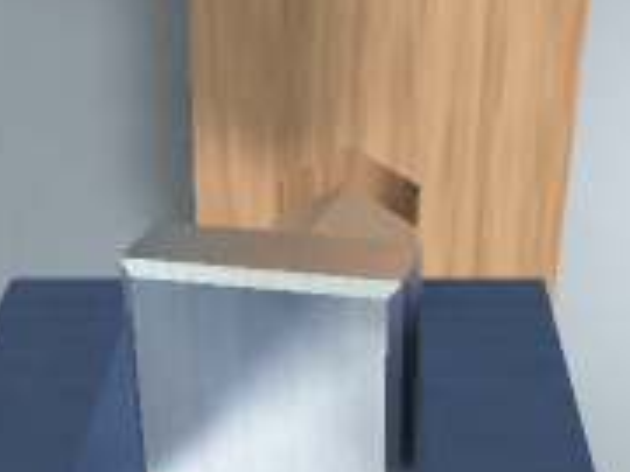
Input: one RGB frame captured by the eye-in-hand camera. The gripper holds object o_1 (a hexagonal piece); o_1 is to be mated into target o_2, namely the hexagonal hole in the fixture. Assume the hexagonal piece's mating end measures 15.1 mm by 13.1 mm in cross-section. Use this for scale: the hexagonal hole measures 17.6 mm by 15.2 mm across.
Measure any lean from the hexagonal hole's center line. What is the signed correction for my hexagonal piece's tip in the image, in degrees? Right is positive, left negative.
-12°
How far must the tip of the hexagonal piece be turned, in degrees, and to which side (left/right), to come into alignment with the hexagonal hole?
12 degrees, left
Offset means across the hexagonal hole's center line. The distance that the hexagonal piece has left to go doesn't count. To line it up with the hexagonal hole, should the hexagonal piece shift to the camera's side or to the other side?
the other side
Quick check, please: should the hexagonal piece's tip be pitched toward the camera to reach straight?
Yes
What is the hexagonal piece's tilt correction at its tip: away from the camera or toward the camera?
The tip needs 2° toward the camera.
